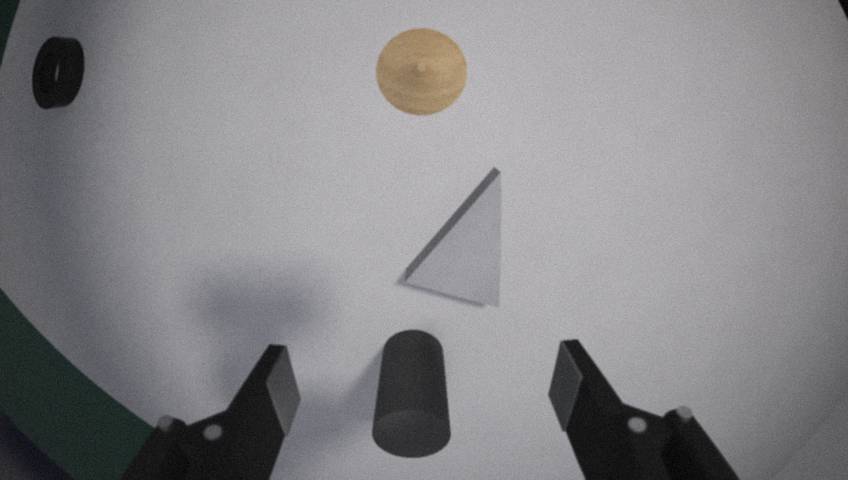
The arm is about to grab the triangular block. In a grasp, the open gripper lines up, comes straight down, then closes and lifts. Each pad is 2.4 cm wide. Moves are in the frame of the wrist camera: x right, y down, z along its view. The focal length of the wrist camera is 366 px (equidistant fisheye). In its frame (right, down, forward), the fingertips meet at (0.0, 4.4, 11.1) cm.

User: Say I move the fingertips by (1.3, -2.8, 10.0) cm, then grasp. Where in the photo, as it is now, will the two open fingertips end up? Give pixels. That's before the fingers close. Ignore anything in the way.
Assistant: (372, 267) and (518, 264)

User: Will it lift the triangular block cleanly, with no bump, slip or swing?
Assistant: Yes.
